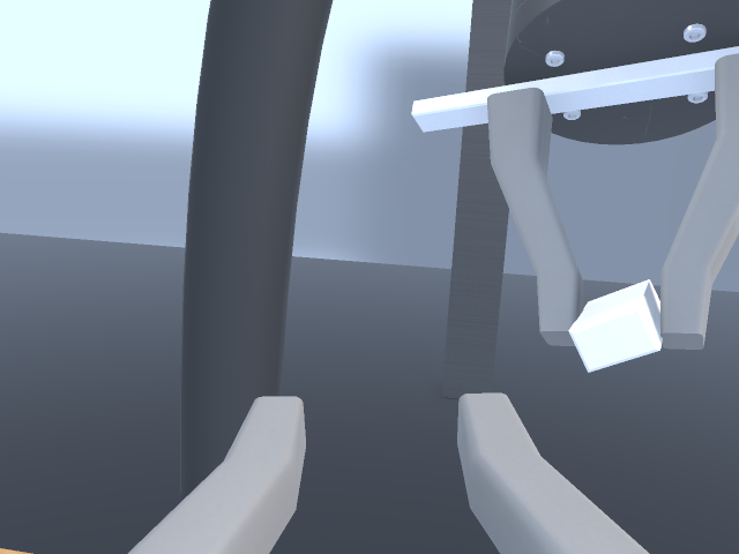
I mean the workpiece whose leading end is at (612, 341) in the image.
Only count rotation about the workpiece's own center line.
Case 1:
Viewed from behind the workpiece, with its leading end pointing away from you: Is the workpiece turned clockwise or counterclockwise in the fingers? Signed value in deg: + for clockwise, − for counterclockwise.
21
